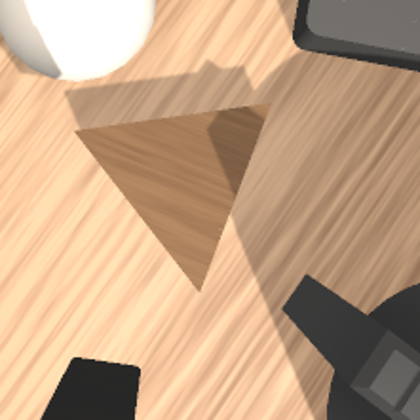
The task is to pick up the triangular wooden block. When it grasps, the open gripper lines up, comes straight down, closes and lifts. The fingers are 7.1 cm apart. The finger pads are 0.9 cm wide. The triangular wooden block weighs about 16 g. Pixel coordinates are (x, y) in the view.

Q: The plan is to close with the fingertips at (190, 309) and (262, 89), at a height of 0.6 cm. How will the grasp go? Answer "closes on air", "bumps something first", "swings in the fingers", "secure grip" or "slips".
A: secure grip
